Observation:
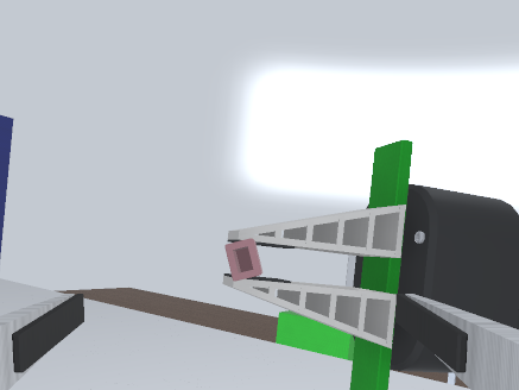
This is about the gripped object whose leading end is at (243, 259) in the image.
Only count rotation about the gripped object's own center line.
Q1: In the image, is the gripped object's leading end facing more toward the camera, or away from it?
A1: Toward

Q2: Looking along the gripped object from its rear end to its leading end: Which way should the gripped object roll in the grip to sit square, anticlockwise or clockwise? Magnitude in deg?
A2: Anticlockwise, 20°
